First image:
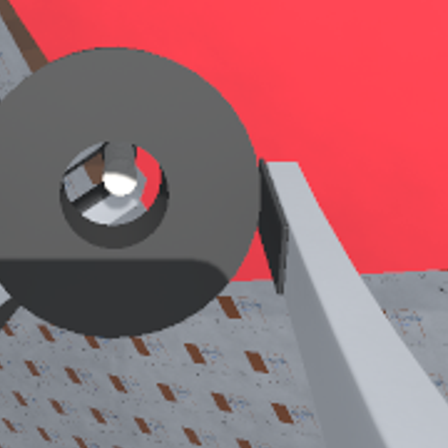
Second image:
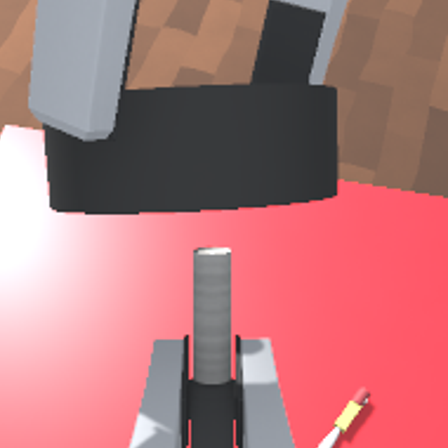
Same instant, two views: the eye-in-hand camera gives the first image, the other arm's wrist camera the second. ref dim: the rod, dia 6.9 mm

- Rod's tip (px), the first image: (120, 179)
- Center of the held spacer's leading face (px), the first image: (112, 177)
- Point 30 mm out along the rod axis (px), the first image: (122, 223)
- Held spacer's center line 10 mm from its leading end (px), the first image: (113, 186)
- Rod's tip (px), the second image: (212, 250)
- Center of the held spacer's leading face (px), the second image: (194, 200)
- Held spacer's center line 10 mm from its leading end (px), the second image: (191, 143)
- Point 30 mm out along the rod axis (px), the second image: (212, 77)
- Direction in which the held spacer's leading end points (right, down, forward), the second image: [0.05, 0.98, 0.20]
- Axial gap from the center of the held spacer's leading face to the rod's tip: 8.9 mm
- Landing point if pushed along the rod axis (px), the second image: (194, 250)
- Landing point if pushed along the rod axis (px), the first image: (112, 166)
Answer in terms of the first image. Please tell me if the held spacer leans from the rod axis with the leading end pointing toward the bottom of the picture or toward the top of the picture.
Down
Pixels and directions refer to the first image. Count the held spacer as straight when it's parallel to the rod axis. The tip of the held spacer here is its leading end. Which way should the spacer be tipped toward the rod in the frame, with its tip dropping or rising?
rising
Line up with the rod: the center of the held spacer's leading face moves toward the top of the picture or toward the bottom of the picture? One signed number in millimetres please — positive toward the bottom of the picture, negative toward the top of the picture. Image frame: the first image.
+2.6
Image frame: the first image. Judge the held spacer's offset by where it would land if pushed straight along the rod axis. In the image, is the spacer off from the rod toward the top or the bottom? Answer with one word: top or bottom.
top
